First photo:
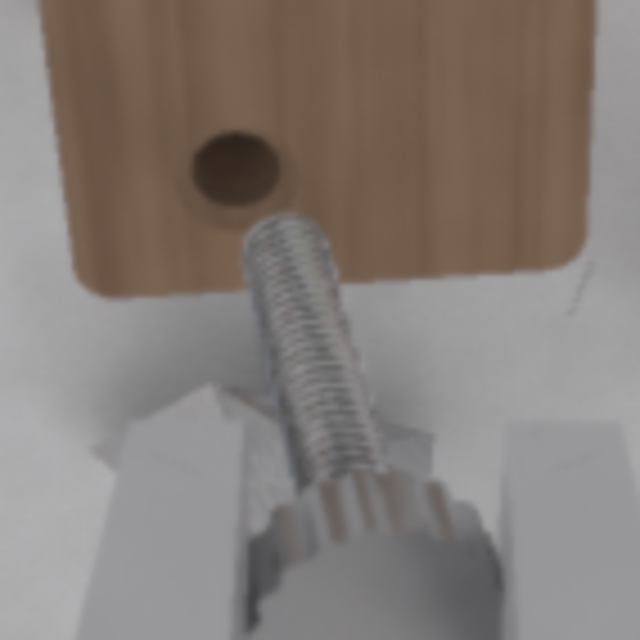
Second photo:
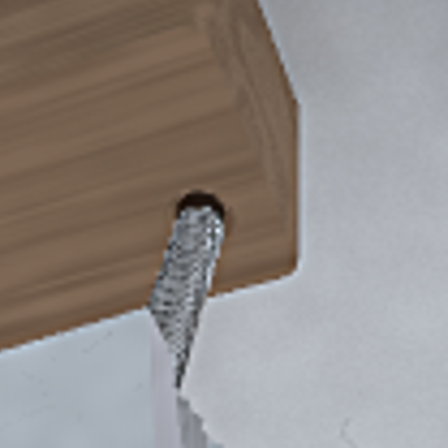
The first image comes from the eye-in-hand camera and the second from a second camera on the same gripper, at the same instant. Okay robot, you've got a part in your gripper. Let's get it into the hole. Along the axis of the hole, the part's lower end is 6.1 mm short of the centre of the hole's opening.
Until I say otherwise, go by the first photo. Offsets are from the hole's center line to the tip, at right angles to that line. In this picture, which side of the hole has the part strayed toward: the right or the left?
It has strayed toward the right.

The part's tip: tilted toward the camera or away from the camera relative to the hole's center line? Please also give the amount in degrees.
Away, 5°

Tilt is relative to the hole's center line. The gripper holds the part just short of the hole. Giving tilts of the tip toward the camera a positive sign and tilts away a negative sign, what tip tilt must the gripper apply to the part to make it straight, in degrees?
+5°

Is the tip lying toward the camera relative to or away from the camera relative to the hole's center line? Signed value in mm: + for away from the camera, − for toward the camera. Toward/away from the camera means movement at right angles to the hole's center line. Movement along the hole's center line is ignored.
2

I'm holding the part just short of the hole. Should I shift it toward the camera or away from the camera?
I should shift it toward the camera.
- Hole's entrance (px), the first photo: x=236, y=179
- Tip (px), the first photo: x=283, y=248
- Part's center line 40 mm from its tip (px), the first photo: x=377, y=615
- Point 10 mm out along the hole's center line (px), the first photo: x=241, y=264
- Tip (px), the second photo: x=200, y=226
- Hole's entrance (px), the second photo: x=199, y=219
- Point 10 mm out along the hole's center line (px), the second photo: x=193, y=269
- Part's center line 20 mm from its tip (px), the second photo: x=167, y=330
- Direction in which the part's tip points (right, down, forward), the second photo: [0.22, -0.64, 0.74]
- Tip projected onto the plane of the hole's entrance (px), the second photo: x=203, y=196
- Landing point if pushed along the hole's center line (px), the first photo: x=279, y=197
